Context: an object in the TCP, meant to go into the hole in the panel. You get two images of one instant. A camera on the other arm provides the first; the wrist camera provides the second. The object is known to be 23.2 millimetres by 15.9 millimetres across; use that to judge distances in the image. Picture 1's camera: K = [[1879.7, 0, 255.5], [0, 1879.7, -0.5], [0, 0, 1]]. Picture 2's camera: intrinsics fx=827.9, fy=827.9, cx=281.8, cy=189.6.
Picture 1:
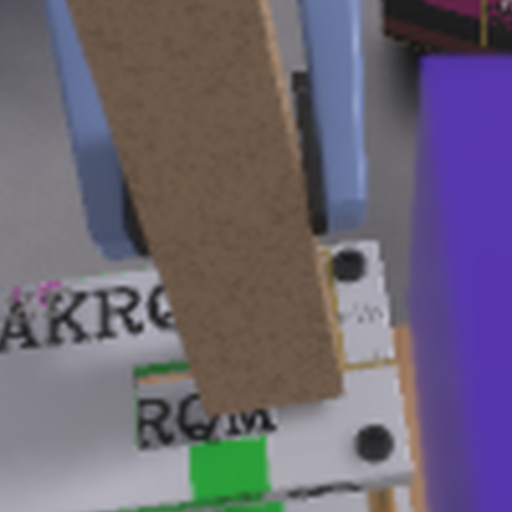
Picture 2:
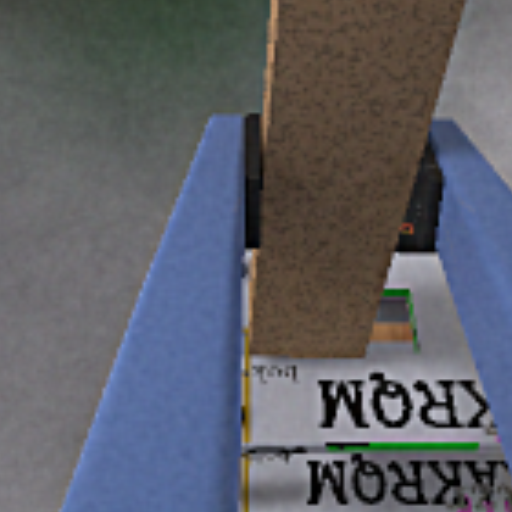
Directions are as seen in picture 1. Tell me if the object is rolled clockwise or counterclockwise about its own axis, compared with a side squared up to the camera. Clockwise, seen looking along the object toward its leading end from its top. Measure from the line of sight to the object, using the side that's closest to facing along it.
clockwise
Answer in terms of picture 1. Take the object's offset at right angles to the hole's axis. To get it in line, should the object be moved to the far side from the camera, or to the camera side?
To the camera side, 2 mm.
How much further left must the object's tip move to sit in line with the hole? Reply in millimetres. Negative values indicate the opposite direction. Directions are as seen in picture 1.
12
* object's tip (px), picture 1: (271, 365)
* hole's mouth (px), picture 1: (204, 399)
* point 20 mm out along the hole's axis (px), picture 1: (189, 337)
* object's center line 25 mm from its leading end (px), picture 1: (250, 286)
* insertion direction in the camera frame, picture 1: [0.10, 0.66, 0.74]
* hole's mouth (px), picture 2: (359, 319)
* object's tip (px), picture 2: (304, 323)
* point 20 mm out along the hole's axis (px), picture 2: (370, 263)
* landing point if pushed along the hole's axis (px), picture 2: (304, 332)
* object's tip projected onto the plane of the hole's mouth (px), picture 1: (273, 374)
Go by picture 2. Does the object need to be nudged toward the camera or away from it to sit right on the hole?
Away from it
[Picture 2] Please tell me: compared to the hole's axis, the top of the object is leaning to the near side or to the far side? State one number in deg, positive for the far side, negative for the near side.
1.2
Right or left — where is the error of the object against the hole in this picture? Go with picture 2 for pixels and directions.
Left
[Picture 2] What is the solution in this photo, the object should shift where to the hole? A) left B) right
B
